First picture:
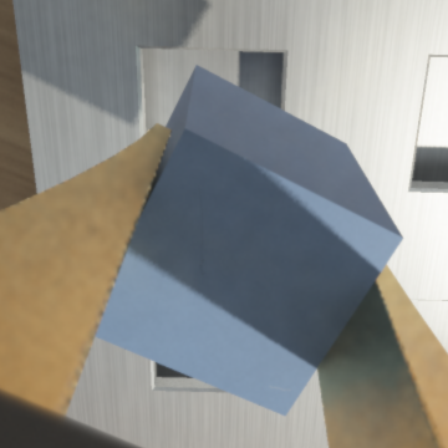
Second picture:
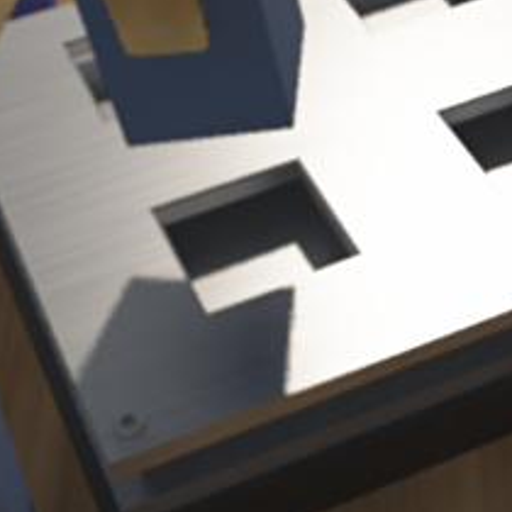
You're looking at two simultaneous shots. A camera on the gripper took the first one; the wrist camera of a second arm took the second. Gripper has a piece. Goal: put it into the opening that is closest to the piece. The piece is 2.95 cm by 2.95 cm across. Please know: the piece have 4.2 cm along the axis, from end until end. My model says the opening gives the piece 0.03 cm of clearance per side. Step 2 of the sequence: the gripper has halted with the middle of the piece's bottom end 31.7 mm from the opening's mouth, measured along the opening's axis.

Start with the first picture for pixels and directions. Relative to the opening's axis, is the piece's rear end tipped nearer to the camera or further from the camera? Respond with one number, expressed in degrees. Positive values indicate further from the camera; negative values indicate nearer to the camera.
-6
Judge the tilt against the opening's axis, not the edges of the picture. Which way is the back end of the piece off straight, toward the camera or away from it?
Toward the camera, by 6°.
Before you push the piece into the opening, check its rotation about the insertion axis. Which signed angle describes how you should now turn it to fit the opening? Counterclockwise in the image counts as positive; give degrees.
+26°
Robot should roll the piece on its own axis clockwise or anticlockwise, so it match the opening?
anticlockwise
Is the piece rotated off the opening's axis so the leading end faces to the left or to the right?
left
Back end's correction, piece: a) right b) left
b
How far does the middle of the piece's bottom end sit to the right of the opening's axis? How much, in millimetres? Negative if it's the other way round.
5.4
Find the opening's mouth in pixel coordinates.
[211, 120]
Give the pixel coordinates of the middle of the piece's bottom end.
[233, 177]
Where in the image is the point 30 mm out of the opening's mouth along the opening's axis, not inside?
[203, 175]
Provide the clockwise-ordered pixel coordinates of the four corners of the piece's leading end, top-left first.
[196, 64], [346, 143], [266, 277], [123, 210]
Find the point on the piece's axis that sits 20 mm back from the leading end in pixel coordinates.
[236, 219]
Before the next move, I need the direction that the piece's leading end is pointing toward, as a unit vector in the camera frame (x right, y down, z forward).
[-0.04, -0.39, 0.92]
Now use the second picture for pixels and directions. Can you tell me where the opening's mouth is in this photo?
[254, 231]
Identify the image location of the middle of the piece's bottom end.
[219, 84]
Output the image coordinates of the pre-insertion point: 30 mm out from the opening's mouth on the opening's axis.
[234, 107]
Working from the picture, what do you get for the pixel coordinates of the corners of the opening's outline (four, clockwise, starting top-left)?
[153, 209], [297, 159], [360, 253], [206, 310]
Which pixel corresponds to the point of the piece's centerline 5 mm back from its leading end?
[212, 62]
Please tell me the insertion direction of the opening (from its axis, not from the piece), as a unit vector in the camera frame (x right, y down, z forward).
[0.07, 0.75, 0.66]
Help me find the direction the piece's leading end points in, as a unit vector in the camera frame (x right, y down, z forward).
[0.17, 0.74, 0.66]
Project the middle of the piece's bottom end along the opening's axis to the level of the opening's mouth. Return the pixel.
[241, 214]
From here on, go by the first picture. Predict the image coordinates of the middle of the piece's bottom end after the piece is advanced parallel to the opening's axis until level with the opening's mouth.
[236, 118]
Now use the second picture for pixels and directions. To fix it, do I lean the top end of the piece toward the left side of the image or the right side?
Right side
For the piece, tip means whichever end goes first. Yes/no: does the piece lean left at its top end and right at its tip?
yes
